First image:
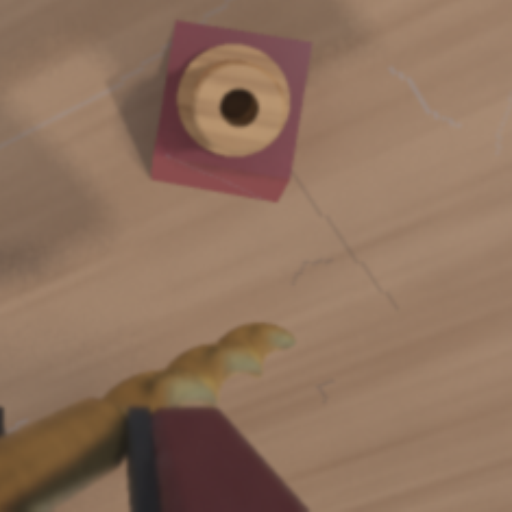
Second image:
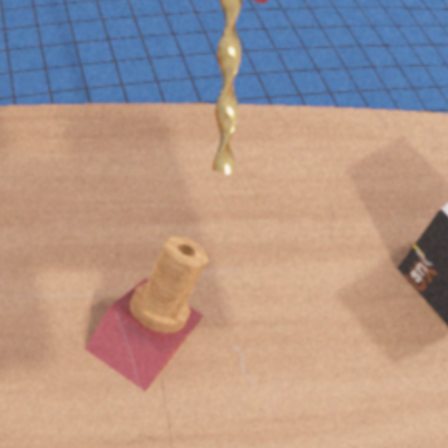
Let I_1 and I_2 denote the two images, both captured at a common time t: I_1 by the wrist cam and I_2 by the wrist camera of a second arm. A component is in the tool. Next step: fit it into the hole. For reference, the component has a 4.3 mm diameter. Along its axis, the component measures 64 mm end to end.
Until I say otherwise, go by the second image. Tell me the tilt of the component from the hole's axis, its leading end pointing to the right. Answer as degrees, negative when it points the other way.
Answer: +20
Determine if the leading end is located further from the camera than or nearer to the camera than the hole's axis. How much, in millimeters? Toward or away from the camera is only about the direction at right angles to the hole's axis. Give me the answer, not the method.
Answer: nearer, 18.5 mm
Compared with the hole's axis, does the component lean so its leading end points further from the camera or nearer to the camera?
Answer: nearer
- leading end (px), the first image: [272, 339]
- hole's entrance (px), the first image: [239, 107]
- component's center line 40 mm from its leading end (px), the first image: [61, 454]
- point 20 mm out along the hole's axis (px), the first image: [248, 119]
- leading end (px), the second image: [223, 171]
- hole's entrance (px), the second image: [186, 250]
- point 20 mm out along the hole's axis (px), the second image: [219, 179]
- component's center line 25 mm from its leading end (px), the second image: [229, 38]
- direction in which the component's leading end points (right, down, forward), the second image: [0.00, 0.92, 0.39]
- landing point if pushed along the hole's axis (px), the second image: [167, 291]
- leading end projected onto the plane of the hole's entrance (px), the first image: [252, 266]
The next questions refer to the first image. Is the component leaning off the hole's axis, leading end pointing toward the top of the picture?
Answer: no
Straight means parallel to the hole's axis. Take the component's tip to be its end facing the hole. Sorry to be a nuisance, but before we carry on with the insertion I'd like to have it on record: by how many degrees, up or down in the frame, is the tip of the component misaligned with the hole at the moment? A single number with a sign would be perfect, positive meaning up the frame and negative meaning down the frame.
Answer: -5°
